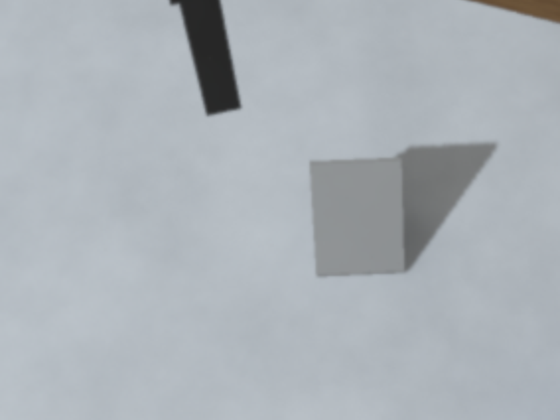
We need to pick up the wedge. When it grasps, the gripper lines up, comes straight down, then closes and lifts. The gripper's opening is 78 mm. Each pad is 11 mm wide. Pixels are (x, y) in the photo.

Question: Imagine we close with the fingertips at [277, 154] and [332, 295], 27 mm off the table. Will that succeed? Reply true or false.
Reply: false
